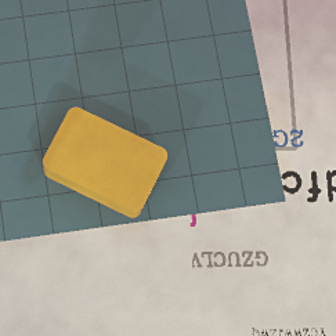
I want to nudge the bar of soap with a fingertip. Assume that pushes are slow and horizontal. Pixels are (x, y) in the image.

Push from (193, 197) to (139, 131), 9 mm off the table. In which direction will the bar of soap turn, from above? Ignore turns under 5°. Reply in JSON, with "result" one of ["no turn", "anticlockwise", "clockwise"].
{"result": "anticlockwise"}
